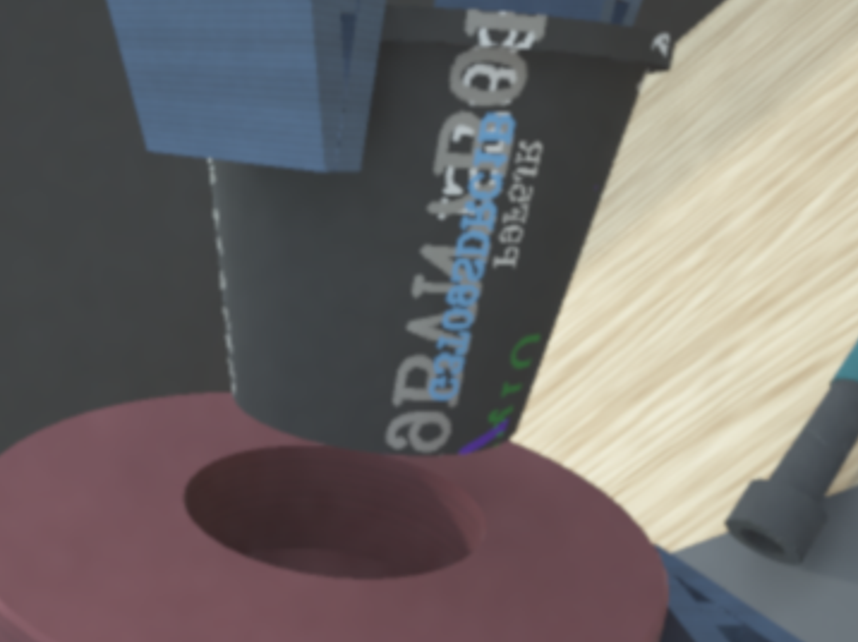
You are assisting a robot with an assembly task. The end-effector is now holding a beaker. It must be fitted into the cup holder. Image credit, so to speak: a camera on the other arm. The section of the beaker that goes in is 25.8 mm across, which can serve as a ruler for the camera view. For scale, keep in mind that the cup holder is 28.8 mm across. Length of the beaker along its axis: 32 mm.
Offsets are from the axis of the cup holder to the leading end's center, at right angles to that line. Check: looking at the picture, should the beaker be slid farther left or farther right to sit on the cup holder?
Farther left

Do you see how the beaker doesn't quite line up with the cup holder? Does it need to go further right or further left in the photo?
It needs to go further left.

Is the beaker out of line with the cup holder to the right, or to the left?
right
